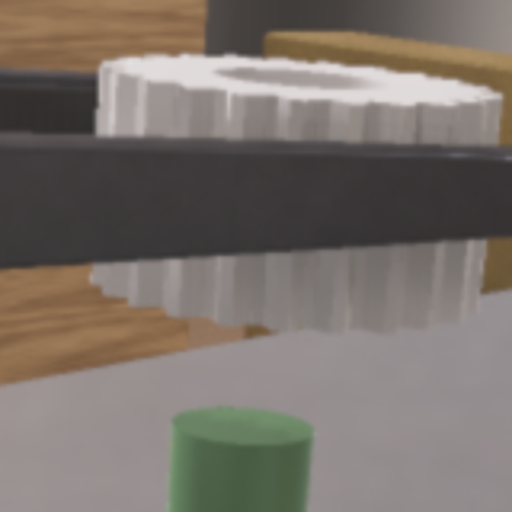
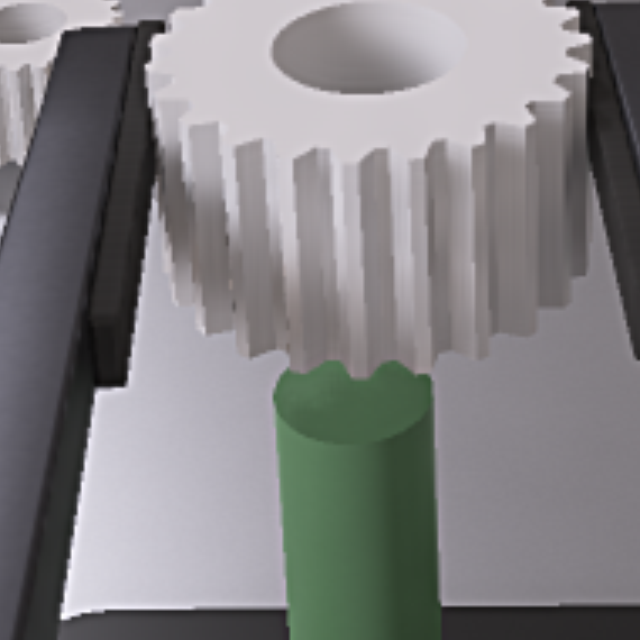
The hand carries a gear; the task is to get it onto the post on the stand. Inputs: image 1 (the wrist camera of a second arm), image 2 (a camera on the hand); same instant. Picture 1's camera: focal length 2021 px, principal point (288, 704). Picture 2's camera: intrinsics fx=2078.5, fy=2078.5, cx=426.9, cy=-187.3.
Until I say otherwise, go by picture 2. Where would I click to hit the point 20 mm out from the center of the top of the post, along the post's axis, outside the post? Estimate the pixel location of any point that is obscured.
(343, 185)
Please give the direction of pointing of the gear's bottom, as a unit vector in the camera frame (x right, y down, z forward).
[0.03, 0.93, 0.37]
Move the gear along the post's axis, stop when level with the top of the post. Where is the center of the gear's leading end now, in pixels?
(383, 375)
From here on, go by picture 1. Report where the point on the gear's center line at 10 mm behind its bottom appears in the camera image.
(294, 178)
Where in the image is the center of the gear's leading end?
(285, 291)
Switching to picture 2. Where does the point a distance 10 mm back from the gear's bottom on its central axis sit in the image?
(372, 139)
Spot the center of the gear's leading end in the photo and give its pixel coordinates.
(377, 245)
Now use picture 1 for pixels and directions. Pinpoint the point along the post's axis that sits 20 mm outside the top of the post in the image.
(258, 207)
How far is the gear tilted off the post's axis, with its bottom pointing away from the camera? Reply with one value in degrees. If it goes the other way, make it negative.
0.0
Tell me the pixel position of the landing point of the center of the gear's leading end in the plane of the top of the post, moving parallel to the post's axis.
(275, 431)
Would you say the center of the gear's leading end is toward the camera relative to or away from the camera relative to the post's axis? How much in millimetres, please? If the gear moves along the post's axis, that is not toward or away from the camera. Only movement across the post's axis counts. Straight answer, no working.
1 mm toward
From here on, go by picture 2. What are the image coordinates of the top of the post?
(353, 392)
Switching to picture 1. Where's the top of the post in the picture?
(243, 425)
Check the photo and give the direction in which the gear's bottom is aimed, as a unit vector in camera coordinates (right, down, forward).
[-0.08, 0.92, 0.38]
